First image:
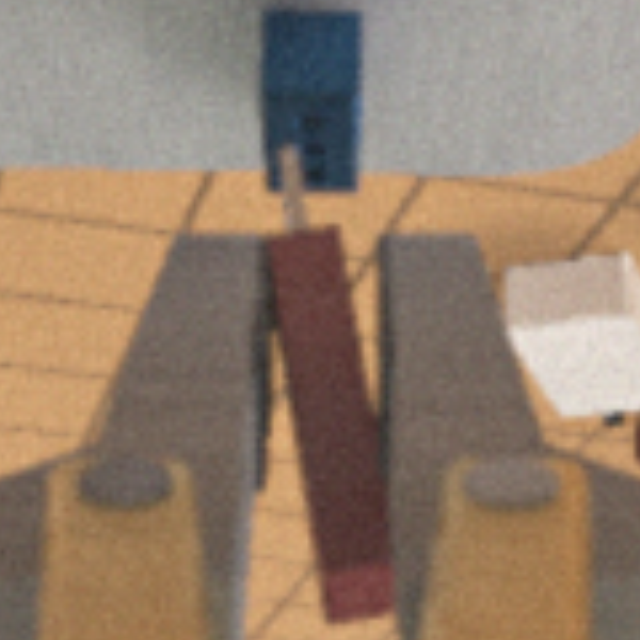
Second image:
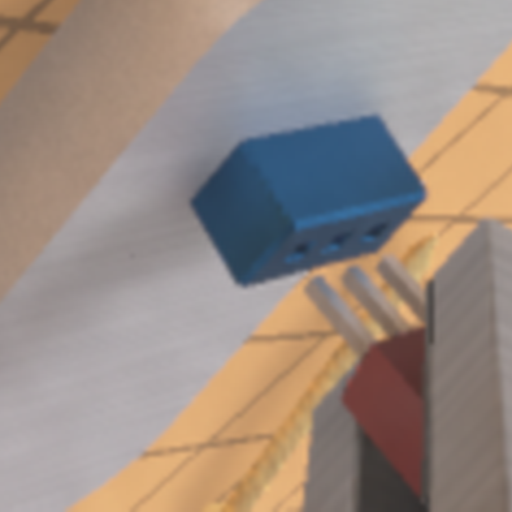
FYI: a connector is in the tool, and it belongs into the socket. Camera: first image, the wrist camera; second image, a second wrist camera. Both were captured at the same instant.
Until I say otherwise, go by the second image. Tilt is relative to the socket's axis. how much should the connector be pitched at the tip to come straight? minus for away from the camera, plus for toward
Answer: +6.2°

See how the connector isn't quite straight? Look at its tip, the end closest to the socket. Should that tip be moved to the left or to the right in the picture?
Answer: Right

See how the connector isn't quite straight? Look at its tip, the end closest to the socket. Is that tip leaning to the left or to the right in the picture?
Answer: Left

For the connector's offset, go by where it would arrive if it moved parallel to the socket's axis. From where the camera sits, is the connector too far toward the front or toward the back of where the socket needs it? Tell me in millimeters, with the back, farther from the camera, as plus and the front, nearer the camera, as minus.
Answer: +1.7 mm

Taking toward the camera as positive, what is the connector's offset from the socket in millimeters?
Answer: -1.7 mm
